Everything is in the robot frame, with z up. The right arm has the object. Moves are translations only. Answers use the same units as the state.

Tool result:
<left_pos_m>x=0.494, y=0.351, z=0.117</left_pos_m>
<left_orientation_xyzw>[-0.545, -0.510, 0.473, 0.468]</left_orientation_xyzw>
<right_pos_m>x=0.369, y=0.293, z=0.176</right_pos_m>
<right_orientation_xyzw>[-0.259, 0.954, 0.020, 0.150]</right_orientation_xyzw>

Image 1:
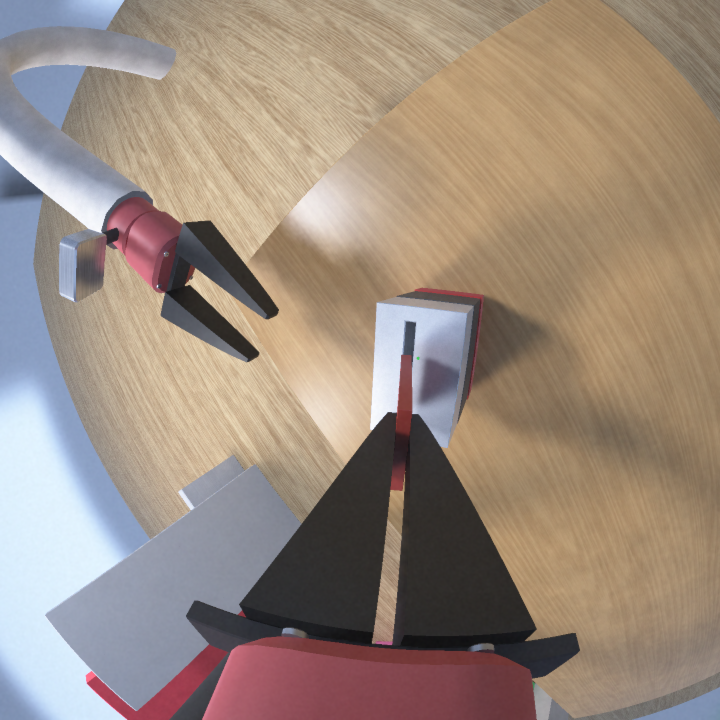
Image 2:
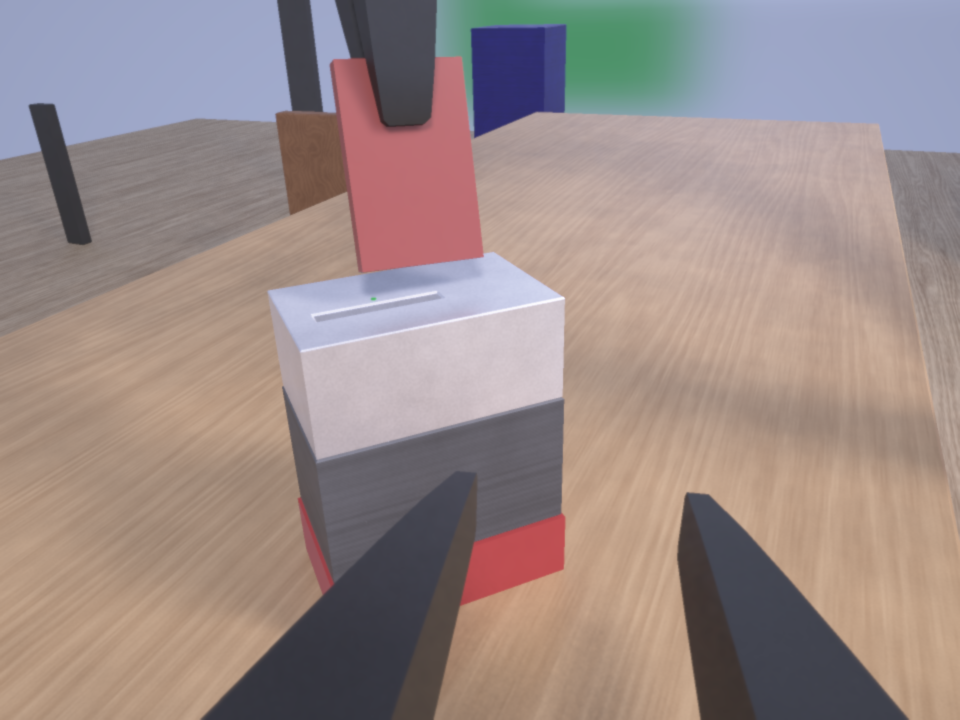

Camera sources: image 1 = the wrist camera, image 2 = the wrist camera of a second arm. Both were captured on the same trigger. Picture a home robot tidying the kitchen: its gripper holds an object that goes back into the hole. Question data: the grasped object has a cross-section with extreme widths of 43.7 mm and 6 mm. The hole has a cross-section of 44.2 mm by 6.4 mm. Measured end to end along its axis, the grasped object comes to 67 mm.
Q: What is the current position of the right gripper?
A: x=0.369, y=0.293, z=0.176

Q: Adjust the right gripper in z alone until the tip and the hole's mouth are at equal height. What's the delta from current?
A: x=0.000, y=0.000, z=-0.011

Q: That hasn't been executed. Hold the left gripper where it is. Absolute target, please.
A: x=0.494, y=0.351, z=0.117

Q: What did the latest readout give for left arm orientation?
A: [-0.545, -0.510, 0.473, 0.468]
